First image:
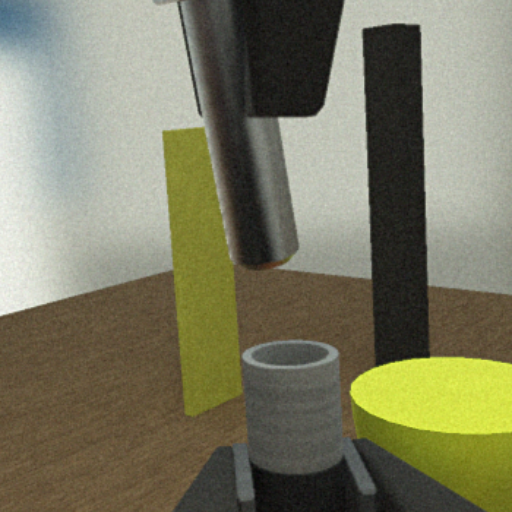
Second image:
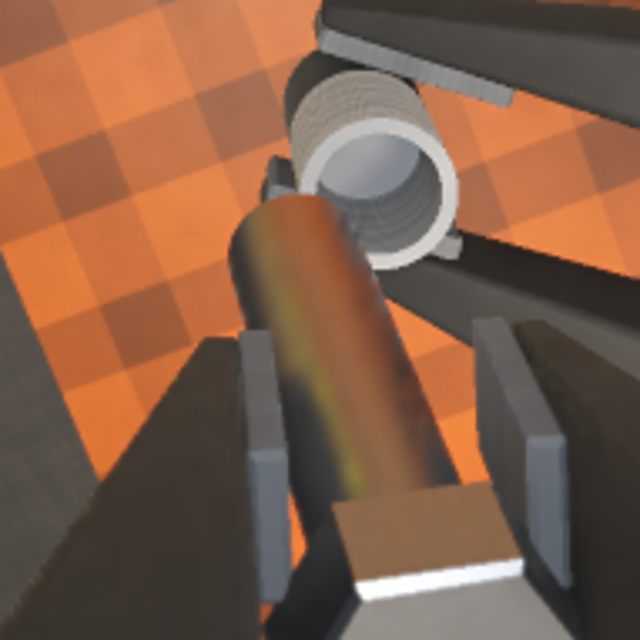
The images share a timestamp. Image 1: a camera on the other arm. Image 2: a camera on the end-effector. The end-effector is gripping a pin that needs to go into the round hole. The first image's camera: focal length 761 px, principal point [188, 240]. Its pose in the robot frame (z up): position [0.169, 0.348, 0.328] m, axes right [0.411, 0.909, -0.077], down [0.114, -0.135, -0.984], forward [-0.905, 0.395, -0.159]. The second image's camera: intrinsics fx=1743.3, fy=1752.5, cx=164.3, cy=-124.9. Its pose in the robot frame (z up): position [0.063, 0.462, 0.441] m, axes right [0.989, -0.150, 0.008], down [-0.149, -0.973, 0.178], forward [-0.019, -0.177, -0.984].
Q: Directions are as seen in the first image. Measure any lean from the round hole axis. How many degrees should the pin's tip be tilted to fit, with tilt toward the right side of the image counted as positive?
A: -6°

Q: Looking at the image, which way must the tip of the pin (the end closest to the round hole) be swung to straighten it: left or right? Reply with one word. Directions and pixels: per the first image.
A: left

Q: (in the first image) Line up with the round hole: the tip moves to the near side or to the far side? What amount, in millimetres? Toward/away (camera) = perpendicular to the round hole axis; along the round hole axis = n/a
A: 8.4 mm to the near side

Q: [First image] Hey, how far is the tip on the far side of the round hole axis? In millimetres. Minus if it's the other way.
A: 8.4

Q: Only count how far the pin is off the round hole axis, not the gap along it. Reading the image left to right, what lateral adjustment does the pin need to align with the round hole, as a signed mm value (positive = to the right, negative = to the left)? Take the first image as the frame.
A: +2.8 mm

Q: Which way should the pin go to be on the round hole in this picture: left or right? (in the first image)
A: right

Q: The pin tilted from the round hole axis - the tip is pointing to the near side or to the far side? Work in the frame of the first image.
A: Far side
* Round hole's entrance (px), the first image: [289, 353]
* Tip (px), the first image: [266, 260]
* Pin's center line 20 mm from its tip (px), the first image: [243, 136]
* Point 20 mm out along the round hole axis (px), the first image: [282, 220]
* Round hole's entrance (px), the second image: [379, 194]
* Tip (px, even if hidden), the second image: [290, 243]
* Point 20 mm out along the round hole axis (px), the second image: [407, 283]
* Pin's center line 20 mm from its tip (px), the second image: [340, 389]
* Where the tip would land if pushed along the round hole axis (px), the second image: [281, 189]
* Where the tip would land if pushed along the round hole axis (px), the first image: [270, 338]
